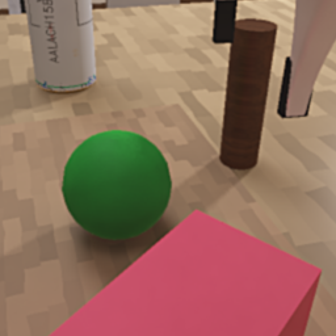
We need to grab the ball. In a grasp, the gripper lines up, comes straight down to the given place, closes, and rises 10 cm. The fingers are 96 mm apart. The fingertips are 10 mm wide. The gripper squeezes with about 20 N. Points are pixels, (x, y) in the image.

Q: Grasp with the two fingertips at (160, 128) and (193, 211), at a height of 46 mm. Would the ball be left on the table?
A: Yes
